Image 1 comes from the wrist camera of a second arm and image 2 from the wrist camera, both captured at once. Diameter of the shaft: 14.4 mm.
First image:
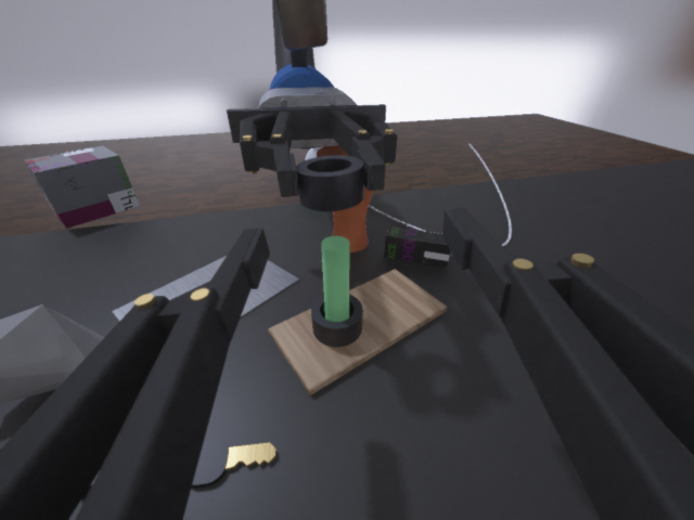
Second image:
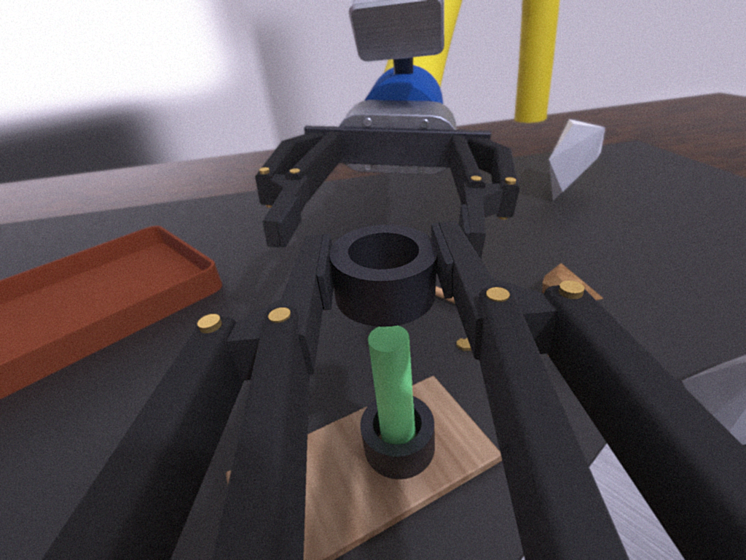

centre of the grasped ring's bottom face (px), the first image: (332, 198)
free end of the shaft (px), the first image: (335, 243)
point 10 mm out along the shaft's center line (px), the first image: (335, 225)
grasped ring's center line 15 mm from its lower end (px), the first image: (329, 167)
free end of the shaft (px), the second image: (388, 337)
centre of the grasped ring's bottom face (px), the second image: (385, 294)
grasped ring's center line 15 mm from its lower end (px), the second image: (383, 252)
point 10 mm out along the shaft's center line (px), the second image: (386, 315)
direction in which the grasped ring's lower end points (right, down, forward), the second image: [0.05, 0.82, 0.57]
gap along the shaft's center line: 22 mm
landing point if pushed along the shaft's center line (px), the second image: (390, 347)
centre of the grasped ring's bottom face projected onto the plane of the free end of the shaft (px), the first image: (333, 237)
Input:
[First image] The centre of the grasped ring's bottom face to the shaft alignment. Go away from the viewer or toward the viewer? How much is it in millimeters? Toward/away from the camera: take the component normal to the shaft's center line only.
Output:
toward, 5 mm
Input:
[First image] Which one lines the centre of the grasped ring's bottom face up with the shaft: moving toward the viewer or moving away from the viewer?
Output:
toward
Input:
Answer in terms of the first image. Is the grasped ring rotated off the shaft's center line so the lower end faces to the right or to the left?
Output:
right
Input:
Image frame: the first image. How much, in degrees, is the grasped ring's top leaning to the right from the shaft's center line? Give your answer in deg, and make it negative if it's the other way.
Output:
-3.1
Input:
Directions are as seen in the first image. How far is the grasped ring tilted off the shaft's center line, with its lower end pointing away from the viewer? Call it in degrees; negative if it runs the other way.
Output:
-1.9
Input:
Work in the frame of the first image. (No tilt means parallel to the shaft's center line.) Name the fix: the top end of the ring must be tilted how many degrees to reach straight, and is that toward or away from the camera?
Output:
1.9 degrees toward the camera
